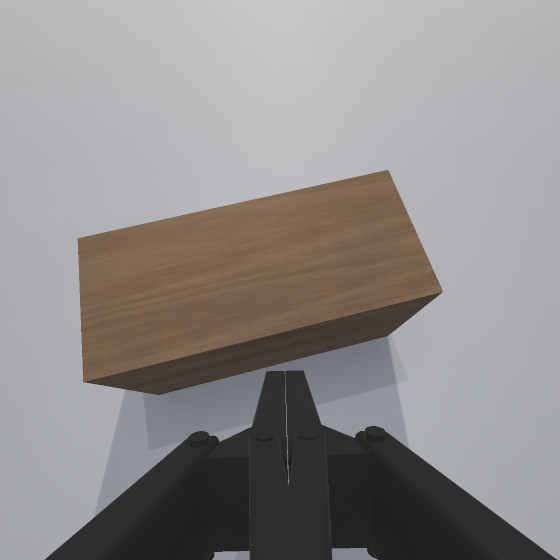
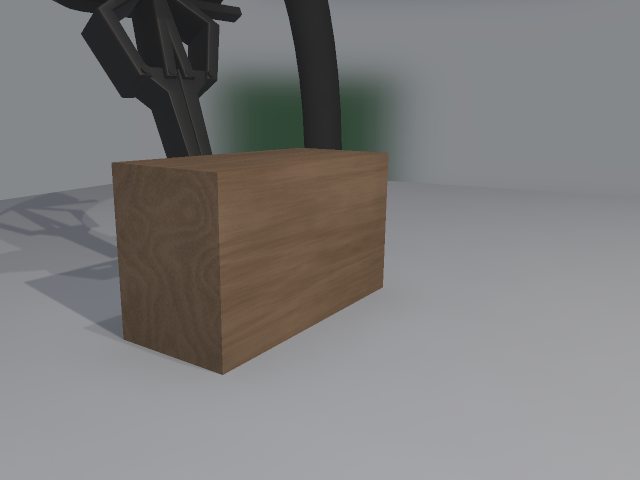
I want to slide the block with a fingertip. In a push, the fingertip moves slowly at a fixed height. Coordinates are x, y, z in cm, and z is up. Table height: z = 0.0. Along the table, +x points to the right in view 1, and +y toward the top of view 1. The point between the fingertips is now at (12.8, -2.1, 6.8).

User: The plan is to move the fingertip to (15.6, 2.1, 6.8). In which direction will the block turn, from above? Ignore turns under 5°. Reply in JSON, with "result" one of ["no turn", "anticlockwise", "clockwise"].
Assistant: {"result": "anticlockwise"}
